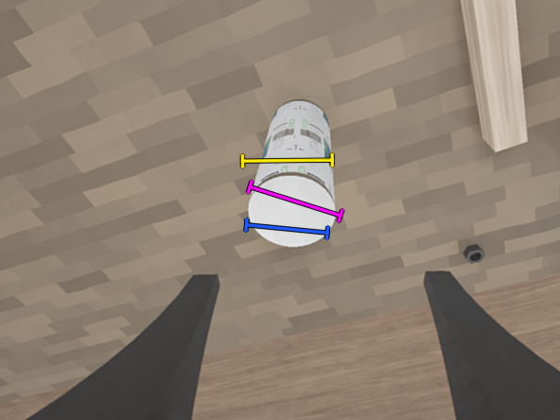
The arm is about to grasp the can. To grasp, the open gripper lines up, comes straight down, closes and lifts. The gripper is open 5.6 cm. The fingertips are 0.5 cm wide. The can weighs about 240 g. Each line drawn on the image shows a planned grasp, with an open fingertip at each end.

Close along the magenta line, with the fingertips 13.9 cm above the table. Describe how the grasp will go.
The fingers miss it, and close on air.
